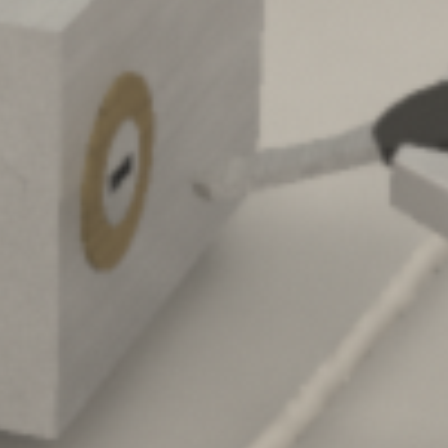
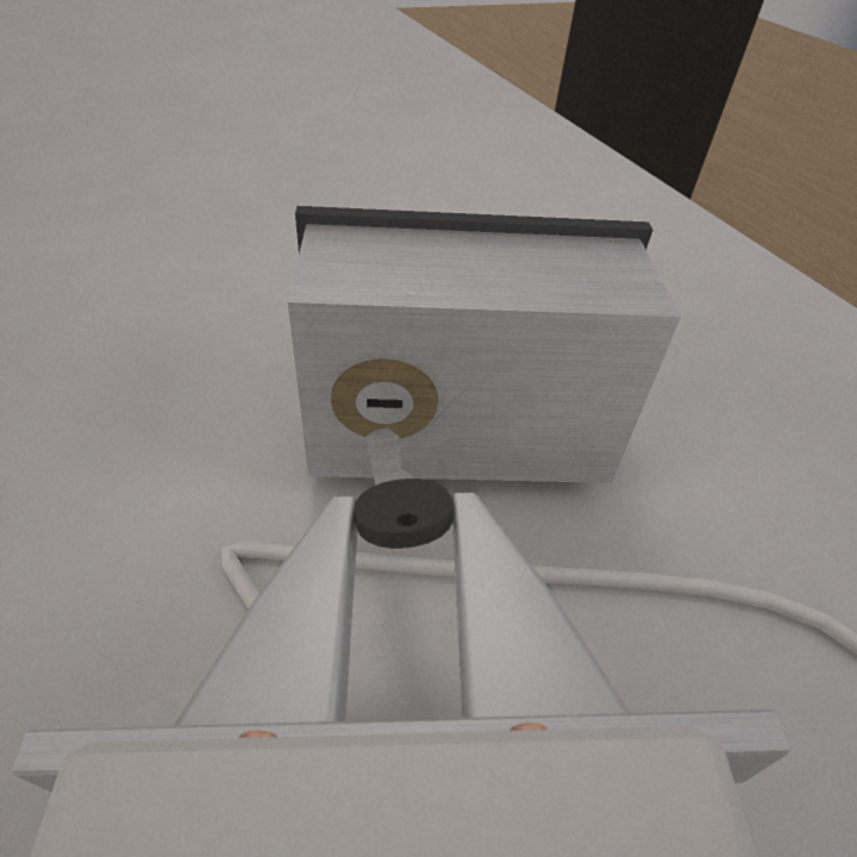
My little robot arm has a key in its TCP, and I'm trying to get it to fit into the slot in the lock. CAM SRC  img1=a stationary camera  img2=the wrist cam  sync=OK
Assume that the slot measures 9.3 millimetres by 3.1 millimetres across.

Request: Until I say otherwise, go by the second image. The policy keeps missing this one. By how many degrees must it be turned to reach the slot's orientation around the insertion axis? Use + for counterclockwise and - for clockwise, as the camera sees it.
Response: -5°

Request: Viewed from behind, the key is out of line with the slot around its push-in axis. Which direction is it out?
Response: Counterclockwise

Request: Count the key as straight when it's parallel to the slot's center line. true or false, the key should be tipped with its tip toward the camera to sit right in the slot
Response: true

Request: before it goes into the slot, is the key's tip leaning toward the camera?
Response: no

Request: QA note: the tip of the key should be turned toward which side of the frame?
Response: Right
